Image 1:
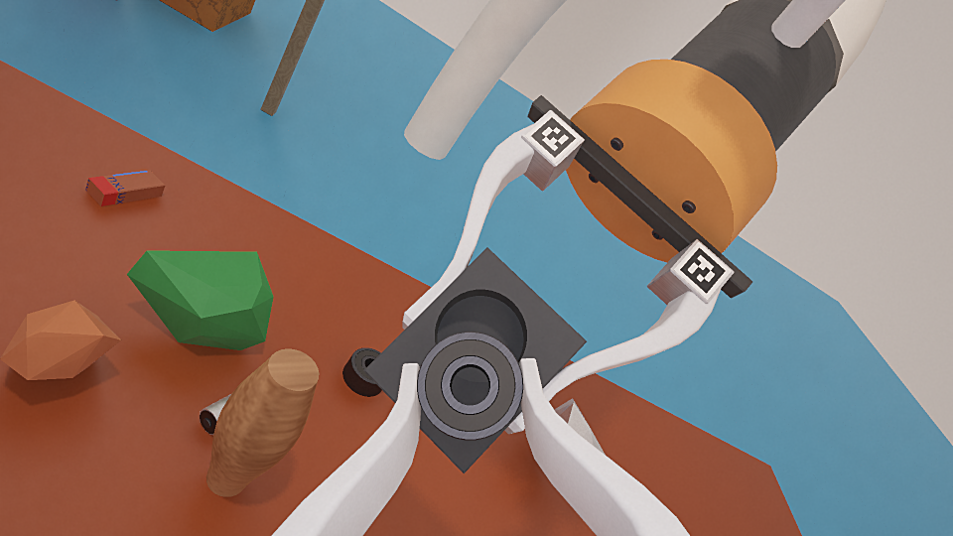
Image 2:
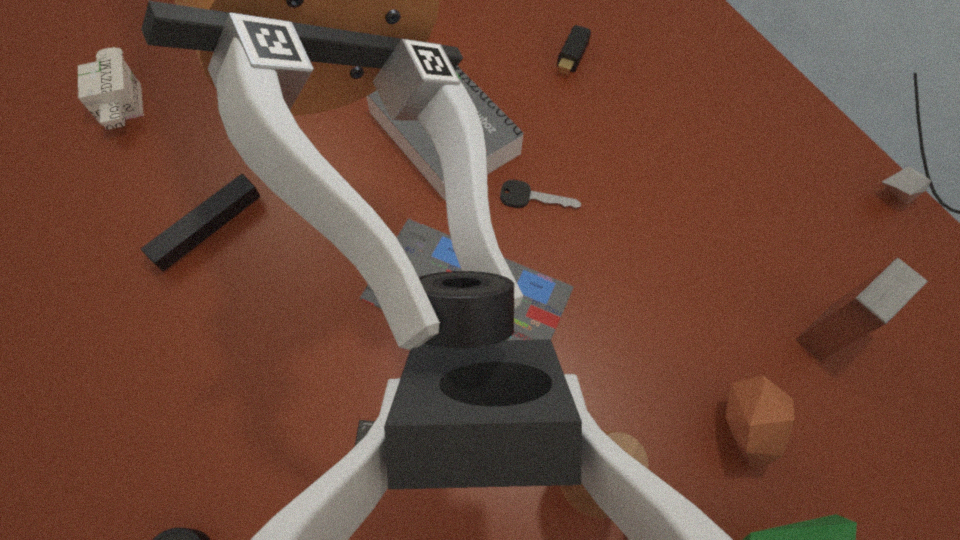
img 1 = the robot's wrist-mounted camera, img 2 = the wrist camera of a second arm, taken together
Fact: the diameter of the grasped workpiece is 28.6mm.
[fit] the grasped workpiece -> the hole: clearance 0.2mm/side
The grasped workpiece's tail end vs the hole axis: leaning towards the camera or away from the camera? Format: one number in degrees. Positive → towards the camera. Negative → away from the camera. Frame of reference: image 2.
+1.3
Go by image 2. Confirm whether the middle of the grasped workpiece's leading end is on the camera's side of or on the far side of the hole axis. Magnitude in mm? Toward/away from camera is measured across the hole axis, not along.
Far side, 13.5 mm
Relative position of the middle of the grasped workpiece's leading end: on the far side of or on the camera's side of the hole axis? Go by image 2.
Far side
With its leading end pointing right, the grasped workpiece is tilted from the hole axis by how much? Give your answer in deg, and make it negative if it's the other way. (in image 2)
-1.4
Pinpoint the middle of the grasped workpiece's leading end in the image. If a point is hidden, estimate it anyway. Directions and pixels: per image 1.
[470, 386]
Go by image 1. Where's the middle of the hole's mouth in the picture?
[480, 335]
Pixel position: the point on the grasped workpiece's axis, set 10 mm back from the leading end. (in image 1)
[470, 385]
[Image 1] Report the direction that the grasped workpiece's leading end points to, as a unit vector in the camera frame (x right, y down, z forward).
[-0.01, 0.23, 0.97]
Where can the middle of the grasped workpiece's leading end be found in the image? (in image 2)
[462, 329]
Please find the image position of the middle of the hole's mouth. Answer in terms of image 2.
[495, 381]
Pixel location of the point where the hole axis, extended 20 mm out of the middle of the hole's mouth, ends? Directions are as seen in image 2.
[494, 306]
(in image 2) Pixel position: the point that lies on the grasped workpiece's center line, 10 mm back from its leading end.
[461, 294]
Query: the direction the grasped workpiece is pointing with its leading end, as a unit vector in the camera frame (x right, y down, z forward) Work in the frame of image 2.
[0.00, 0.97, 0.23]
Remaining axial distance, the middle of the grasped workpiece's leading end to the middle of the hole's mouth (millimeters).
9.9 mm
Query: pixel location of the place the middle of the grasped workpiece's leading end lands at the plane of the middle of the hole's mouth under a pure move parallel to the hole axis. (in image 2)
[463, 363]
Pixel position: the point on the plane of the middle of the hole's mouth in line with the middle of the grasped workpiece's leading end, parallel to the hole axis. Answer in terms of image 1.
[470, 386]
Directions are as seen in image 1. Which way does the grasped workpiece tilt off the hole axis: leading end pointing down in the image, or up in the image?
Down
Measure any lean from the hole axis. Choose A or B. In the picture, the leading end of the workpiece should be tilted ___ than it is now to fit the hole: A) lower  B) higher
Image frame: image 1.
B
